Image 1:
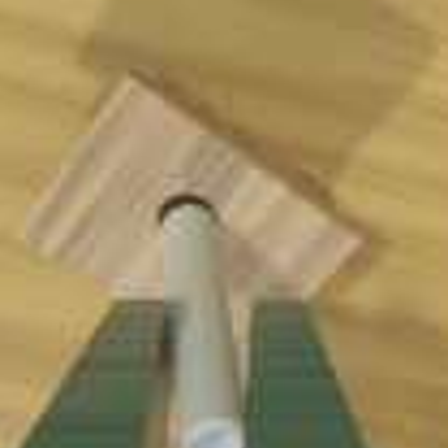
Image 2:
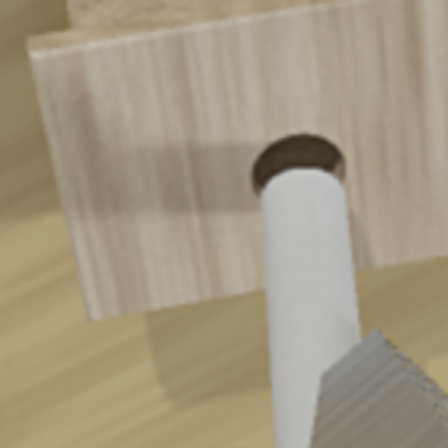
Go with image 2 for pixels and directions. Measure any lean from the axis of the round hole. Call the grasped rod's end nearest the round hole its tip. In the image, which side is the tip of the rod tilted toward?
Right
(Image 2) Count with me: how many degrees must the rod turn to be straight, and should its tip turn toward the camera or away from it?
4.5 degrees, away from the camera.
